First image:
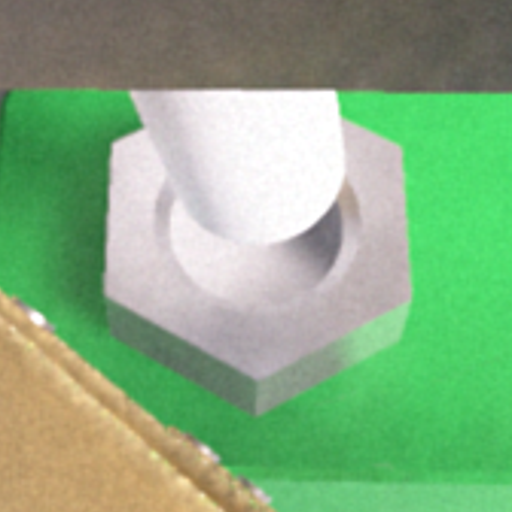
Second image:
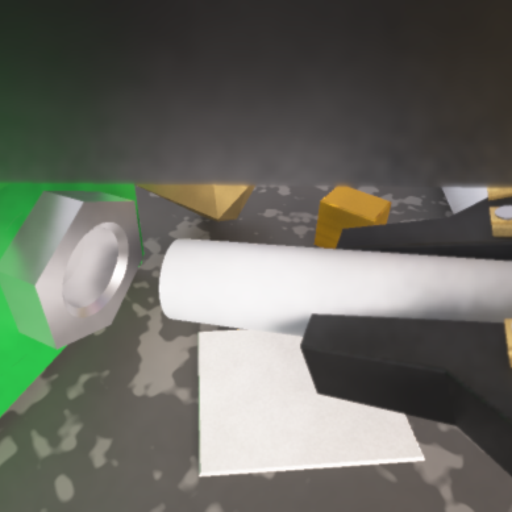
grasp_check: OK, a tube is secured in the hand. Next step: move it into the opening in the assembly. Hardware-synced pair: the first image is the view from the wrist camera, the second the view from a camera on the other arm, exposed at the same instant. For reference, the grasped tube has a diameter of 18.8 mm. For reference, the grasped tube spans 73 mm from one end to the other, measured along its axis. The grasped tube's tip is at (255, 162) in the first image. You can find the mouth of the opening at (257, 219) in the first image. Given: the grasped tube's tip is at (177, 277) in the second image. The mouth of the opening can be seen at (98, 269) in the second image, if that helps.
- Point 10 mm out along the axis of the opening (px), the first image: (260, 180)
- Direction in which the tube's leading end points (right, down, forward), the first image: [0.16, 0.39, 0.91]
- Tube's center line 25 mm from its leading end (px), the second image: (281, 288)
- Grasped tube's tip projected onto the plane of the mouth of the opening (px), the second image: (97, 251)
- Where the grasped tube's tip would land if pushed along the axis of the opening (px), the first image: (249, 258)
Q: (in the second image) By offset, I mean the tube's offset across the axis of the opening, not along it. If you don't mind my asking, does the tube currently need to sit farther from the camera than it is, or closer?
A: farther
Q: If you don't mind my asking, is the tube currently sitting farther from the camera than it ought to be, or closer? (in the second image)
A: closer
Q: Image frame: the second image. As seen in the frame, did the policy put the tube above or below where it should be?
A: Above
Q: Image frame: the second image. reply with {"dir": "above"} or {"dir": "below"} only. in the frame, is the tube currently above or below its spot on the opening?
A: {"dir": "above"}
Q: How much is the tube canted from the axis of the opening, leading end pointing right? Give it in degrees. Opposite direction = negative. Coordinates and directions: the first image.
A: 7
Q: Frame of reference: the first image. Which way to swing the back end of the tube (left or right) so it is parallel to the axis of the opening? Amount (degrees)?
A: 7 deg right
